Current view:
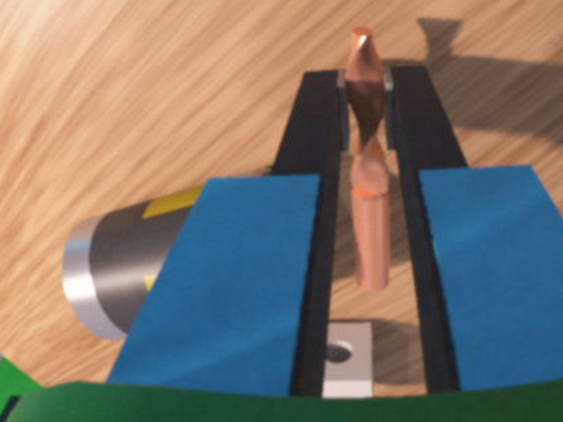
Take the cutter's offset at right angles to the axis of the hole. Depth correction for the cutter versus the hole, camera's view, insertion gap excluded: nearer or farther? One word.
farther
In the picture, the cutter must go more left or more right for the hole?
More left
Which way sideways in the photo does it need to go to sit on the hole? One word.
left
